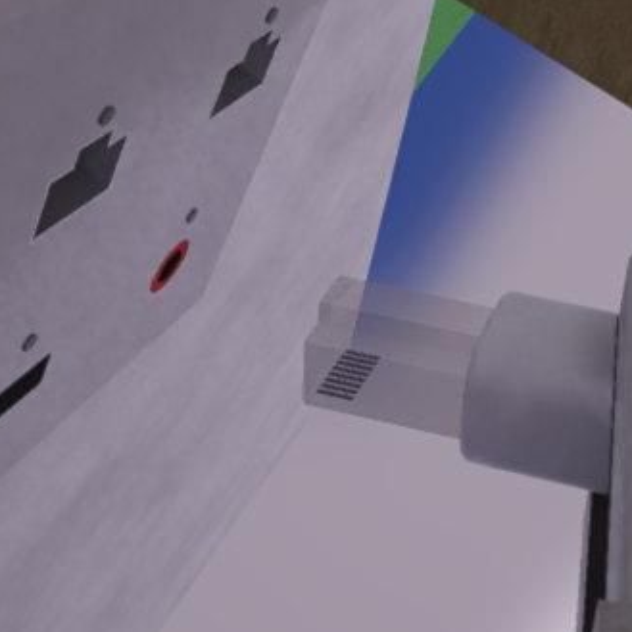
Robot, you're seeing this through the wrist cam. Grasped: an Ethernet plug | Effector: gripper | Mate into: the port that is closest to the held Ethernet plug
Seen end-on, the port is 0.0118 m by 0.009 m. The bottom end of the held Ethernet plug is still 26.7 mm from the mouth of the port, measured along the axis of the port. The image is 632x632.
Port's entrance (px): [80, 185]
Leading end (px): [326, 339]
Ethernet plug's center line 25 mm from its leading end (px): [591, 397]
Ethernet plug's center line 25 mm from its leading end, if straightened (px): [558, 484]
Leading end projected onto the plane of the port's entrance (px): [80, 185]
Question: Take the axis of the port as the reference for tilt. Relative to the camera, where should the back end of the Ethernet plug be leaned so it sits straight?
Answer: Away from the camera
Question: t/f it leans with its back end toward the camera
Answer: true
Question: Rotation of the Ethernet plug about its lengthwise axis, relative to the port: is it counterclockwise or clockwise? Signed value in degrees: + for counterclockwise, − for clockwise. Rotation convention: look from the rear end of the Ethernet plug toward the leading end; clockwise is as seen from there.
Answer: -1
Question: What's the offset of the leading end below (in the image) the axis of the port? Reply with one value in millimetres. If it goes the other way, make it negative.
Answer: 0.0
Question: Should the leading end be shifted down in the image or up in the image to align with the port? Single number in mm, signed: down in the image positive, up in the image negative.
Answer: 0.0
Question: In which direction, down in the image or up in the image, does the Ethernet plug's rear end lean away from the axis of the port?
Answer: Up
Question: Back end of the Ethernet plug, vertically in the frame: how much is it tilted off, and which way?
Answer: 19°, up
